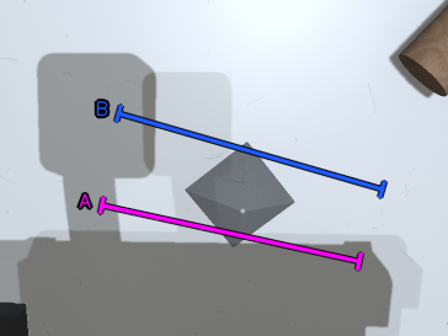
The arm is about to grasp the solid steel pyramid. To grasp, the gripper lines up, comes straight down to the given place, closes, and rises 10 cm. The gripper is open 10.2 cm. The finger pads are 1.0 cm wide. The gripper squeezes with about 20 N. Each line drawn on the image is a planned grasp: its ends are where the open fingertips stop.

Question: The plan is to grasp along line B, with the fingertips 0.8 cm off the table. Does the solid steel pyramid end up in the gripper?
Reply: No.
